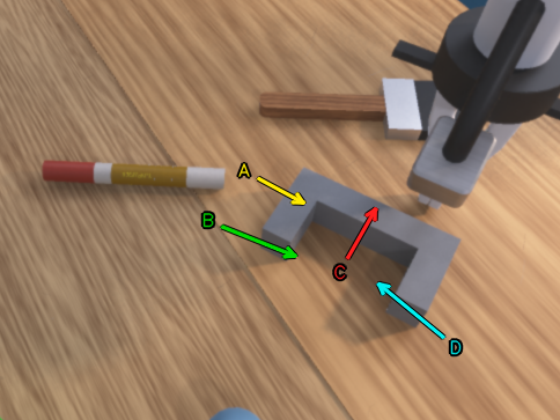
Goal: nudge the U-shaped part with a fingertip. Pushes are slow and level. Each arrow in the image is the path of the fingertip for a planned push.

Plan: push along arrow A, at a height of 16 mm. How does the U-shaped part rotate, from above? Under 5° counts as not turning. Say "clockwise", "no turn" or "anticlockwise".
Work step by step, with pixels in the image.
The push goes from [258, 178] to [303, 202].
In the image, it goes mostly right.
The center of mass is at [361, 235].
The push's line passes through the center of mass.
Pushing right, through the center of mass, slides it with almost no turn.
Answer: no turn
